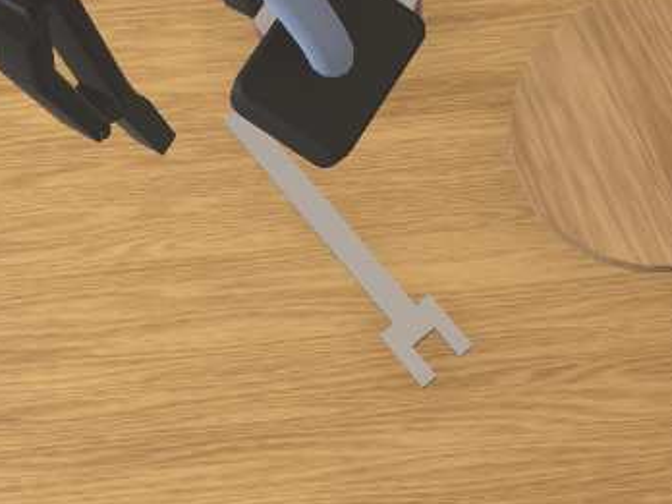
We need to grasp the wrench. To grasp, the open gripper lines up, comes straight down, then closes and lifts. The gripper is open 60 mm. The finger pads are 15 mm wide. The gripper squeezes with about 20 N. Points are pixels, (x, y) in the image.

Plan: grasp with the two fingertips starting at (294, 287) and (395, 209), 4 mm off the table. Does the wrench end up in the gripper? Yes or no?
Yes
